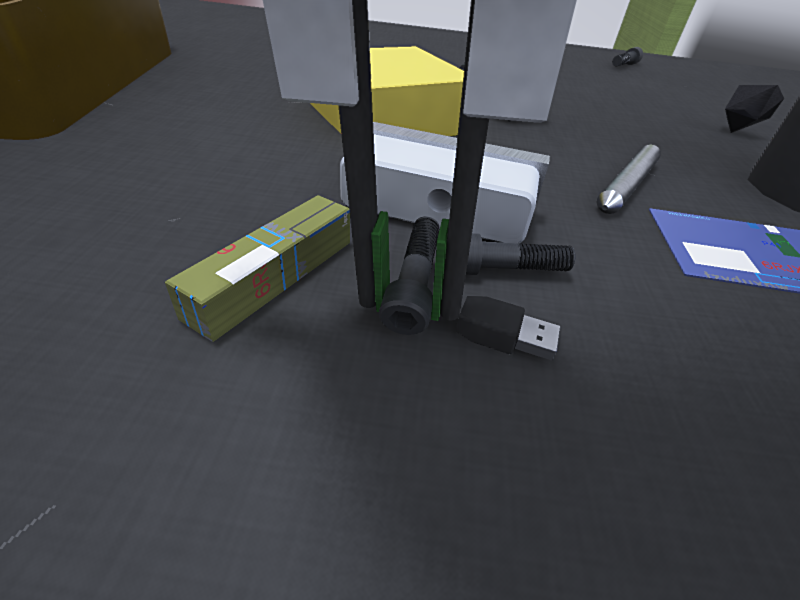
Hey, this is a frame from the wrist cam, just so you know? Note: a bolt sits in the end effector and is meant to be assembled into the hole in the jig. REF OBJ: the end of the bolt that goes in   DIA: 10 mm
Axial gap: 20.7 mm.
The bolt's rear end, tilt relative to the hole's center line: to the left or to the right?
Right
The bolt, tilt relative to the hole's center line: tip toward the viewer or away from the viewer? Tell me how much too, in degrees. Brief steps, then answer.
If it were straight, the bolt would be seen about 33° from end-on
It's seen about 38° from end-on
Its rear end leans 38 - 33 = 5° away from the viewer, so its tip points toward the viewer
=> Toward, 5 degrees
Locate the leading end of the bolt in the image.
(426, 226)
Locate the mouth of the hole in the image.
(439, 200)
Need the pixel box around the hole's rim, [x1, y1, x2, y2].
[427, 188, 452, 212]
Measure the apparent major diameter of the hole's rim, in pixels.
26 px
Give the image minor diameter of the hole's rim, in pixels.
23 px
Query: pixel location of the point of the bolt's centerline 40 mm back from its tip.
(406, 306)
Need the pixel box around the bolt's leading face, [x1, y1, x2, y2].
[414, 216, 439, 237]
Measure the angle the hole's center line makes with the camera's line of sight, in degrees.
30 degrees
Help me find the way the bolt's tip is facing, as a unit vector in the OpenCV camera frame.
[0.20, -0.72, 0.66]
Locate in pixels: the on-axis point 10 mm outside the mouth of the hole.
(434, 212)
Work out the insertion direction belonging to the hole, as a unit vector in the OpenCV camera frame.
[0.29, -0.62, 0.73]
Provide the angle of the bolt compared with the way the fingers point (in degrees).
90 degrees
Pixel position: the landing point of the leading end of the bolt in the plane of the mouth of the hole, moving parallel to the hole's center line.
(439, 201)
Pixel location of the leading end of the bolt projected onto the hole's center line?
(427, 226)
